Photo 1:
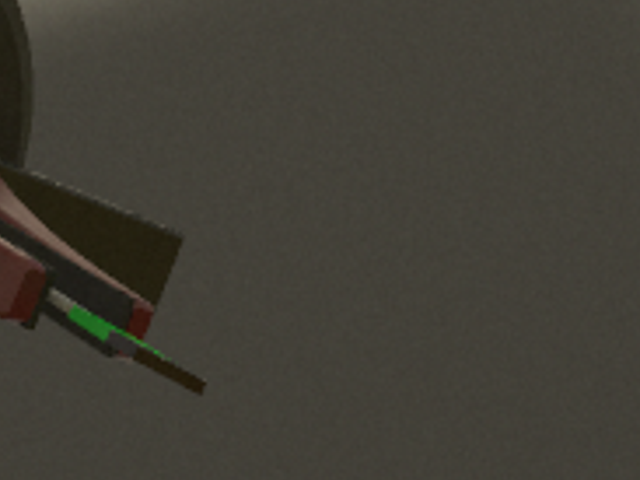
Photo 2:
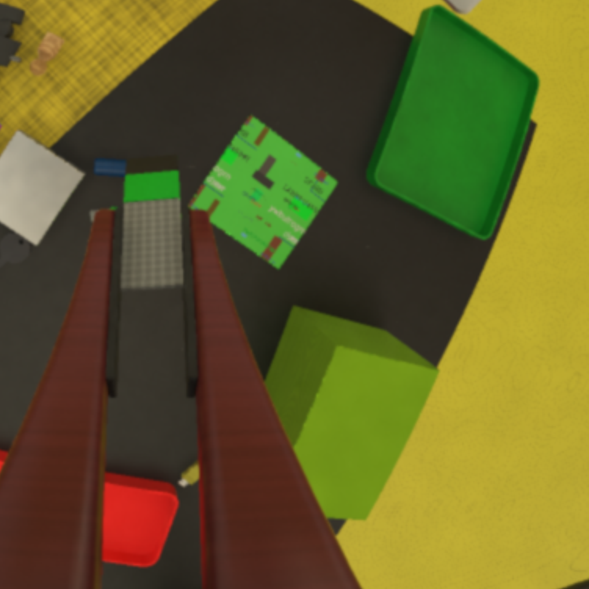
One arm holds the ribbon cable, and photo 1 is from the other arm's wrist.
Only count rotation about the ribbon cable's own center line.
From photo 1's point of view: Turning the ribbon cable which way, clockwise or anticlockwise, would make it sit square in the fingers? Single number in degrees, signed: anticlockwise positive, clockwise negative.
6.7
